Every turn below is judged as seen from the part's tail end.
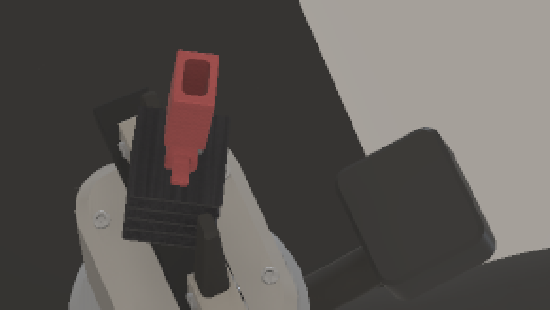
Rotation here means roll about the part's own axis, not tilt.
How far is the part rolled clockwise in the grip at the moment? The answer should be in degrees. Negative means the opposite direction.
-28
